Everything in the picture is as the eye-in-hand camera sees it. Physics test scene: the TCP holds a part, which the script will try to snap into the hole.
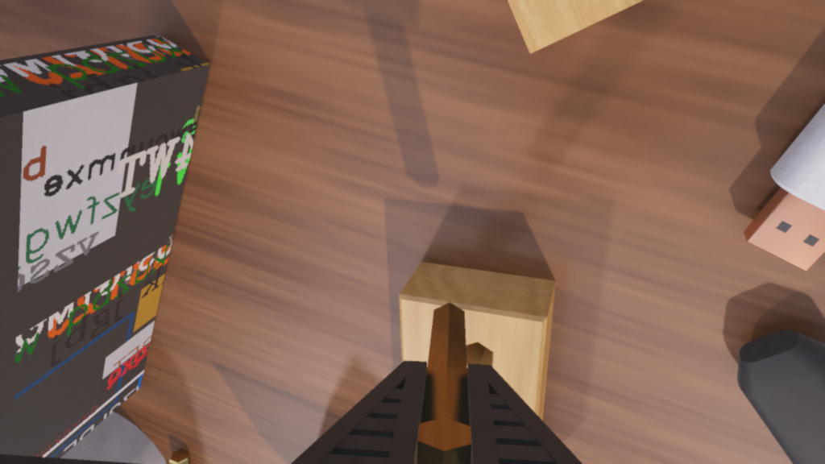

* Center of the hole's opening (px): [477, 357]
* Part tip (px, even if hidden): [448, 318]
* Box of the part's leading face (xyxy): [435, 304, 462, 331]
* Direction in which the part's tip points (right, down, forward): [0.08, -0.21, 0.98]
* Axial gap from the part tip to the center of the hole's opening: 5.1 mm
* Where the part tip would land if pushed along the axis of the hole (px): [455, 305]
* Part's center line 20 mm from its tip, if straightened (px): [418, 378]

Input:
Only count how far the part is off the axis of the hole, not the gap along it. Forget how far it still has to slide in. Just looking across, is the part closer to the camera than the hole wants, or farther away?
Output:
closer

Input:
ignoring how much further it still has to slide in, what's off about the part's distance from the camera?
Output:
it's too close

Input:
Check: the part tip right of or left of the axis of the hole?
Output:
Left

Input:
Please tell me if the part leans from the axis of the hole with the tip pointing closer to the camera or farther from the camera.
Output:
Farther

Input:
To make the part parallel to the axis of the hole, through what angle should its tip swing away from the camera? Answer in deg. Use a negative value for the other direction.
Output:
-18

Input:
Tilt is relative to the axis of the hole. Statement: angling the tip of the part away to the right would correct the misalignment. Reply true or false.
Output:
true
